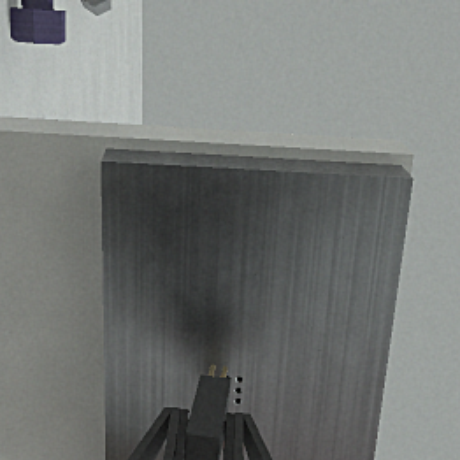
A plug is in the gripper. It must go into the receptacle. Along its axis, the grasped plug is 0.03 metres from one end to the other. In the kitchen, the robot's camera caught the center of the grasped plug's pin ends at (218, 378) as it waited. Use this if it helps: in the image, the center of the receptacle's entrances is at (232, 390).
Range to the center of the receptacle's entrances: 19.0 cm
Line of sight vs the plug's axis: 28°
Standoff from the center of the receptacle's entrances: 2.0 mm
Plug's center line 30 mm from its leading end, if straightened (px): (221, 451)
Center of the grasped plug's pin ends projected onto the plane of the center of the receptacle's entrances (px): (217, 374)
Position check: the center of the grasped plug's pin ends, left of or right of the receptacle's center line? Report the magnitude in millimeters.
Left, 2.8 mm
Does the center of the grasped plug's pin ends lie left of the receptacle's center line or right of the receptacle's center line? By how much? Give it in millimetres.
Left, 2.8 mm
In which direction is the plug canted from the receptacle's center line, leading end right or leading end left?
Right
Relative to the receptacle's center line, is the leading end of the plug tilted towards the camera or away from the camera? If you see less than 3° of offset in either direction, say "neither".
neither
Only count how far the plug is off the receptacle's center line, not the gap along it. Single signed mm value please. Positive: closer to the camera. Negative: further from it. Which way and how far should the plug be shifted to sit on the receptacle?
-4.0
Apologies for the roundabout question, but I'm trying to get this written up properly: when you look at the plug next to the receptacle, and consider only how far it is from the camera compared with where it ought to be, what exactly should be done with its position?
Move it farther from the camera
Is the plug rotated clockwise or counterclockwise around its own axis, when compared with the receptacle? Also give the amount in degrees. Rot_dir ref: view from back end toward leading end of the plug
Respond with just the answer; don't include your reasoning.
Clockwise, 2°
